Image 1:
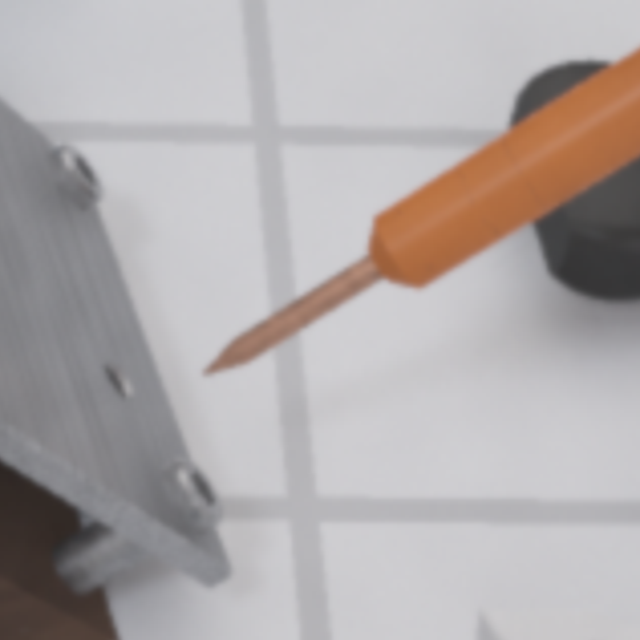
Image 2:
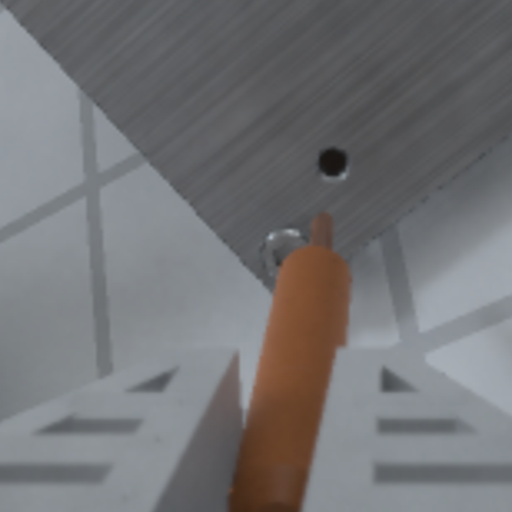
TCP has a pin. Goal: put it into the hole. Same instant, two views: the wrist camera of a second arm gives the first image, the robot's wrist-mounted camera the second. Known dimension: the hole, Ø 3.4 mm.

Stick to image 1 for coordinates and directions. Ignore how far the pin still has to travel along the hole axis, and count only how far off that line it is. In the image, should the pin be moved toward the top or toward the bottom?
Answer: Top
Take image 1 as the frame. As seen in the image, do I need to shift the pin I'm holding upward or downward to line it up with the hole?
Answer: upward
